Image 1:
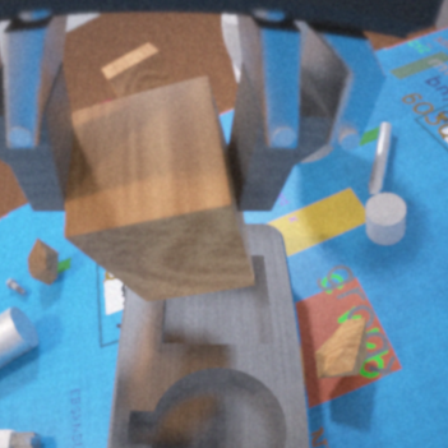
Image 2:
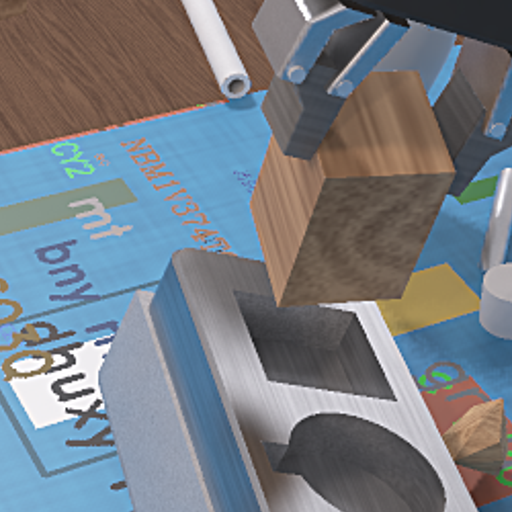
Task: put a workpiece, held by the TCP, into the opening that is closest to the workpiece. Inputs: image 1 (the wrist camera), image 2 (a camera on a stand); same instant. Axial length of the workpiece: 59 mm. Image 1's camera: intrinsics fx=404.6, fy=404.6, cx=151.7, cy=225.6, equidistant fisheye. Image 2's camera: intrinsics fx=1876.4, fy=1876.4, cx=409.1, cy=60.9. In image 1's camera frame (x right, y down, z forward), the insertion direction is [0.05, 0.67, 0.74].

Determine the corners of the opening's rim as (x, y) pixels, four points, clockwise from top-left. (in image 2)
(231, 289), (355, 312), (398, 401), (267, 381)
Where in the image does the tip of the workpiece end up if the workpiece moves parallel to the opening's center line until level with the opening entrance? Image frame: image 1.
(192, 291)
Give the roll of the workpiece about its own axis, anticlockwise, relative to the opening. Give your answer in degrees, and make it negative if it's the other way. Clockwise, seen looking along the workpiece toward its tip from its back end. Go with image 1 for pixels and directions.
4
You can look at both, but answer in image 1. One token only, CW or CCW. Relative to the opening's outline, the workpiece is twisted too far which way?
CCW
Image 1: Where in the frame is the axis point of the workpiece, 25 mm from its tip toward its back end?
(176, 212)
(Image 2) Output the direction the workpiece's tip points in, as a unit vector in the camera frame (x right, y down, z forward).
[-0.26, 0.68, 0.68]
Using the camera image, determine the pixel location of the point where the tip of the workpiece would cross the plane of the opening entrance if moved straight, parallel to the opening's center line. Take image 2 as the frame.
(282, 335)
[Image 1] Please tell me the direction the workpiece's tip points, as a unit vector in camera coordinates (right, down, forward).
[0.31, 0.41, 0.86]
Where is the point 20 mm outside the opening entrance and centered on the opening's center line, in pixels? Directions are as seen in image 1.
(221, 268)
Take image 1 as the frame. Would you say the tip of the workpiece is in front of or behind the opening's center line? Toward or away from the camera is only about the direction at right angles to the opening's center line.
behind
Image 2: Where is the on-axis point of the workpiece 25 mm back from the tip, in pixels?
(344, 199)
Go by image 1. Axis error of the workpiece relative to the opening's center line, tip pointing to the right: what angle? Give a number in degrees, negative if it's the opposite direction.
13
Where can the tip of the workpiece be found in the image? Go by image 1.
(194, 243)
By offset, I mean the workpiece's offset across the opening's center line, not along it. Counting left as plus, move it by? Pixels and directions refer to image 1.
-10.7 mm
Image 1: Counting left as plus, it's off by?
10.7 mm
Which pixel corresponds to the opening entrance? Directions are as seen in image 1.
(217, 296)
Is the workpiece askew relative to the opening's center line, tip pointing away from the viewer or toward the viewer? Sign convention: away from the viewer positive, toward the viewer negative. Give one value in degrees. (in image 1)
18
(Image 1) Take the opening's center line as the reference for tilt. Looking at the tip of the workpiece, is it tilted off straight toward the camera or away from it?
Away
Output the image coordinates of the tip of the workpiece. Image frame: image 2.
(324, 251)
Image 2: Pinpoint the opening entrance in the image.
(313, 345)
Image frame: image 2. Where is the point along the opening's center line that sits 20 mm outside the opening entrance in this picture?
(339, 294)
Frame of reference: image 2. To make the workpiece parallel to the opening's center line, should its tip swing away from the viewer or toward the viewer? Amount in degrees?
22° toward
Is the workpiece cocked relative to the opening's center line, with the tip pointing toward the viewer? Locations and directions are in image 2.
no
